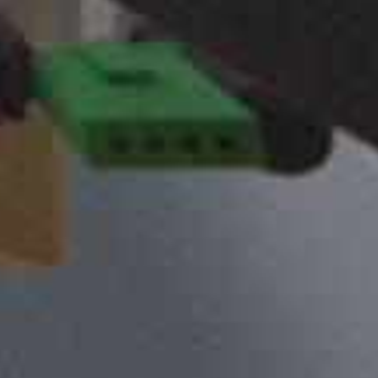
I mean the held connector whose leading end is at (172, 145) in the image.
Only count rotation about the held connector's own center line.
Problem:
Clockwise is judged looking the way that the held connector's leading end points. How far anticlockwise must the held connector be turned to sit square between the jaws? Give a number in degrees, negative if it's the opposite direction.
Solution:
13.9

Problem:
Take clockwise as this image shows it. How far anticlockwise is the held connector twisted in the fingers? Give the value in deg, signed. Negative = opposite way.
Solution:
13.9
